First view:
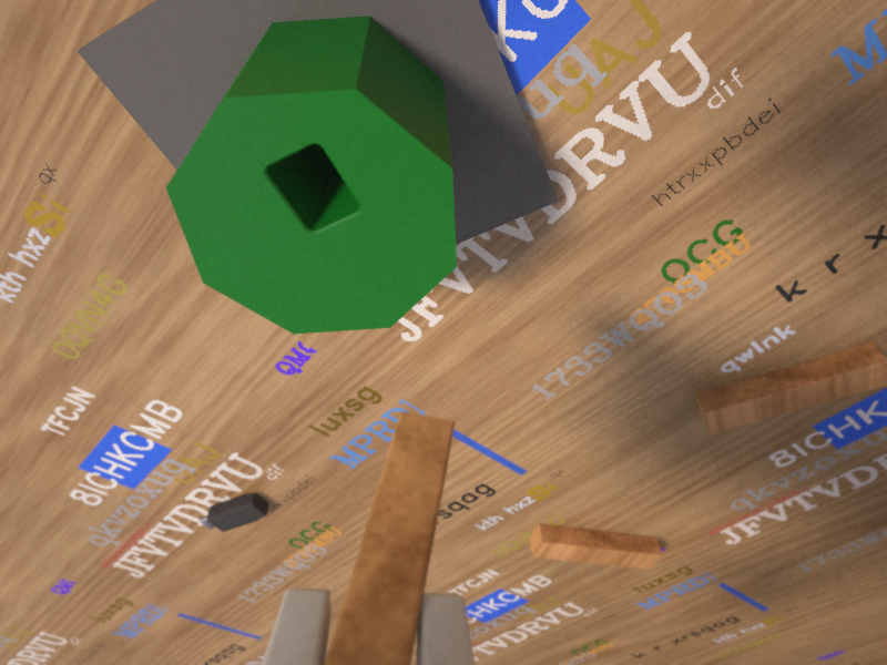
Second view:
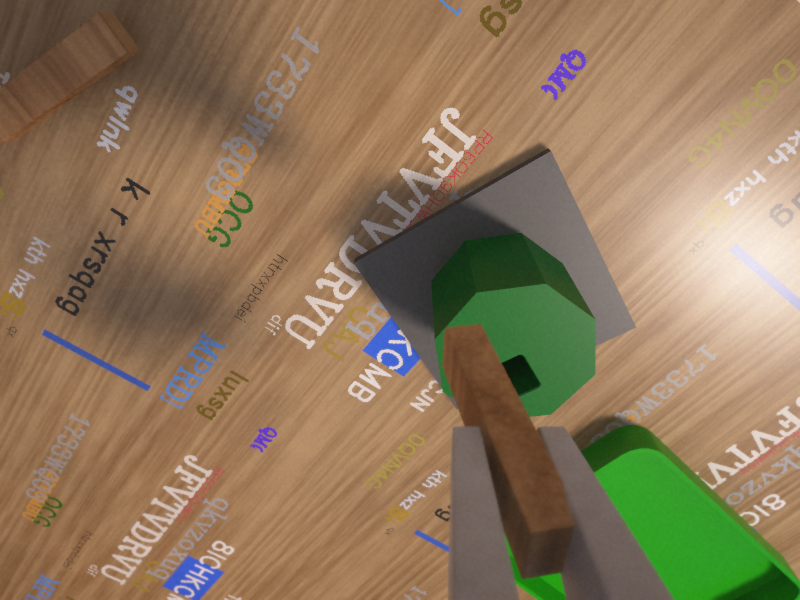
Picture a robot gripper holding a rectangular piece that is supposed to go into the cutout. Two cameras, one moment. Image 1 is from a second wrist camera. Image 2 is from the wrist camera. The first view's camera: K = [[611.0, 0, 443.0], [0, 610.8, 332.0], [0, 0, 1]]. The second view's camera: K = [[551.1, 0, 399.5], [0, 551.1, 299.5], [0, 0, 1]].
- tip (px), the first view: (424, 442)
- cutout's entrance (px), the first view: (314, 190)
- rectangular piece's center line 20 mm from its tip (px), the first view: (403, 528)
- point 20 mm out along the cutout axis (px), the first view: (299, 247)
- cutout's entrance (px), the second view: (516, 377)
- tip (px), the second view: (461, 346)
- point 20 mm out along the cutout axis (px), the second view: (526, 413)
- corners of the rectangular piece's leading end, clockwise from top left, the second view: (444, 327), (481, 323), (477, 364), (442, 368)
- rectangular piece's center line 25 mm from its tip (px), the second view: (488, 407)
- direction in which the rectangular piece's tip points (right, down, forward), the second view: [-0.17, -0.52, 0.84]
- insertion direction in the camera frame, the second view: [0.02, -0.46, 0.89]
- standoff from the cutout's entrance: 33.4 mm
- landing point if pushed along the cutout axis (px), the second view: (454, 292)
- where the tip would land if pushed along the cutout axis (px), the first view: (422, 329)
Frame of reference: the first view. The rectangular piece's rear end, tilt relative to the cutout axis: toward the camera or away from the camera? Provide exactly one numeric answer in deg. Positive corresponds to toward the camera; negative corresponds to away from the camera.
+4
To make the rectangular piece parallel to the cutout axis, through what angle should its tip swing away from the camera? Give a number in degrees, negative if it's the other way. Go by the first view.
-4
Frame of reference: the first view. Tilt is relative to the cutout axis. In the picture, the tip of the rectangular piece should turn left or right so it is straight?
left
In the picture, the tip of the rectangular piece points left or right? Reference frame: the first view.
right
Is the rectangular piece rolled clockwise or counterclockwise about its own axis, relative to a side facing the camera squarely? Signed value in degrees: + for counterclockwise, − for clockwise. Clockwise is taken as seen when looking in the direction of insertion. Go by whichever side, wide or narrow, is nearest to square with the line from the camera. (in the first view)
+4
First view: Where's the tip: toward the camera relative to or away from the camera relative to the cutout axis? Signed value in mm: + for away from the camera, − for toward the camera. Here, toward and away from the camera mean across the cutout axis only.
+33.0
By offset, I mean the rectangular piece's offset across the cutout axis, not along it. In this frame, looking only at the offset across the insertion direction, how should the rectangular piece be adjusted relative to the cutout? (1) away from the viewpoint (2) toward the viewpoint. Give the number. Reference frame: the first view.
2
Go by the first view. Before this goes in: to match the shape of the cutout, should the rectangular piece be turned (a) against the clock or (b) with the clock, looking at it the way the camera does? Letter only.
a
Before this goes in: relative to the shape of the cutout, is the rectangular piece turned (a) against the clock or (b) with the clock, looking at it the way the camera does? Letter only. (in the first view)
b
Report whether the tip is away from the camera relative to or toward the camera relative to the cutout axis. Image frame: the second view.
toward
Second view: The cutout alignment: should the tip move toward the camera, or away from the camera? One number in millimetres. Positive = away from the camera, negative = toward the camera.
+39.0
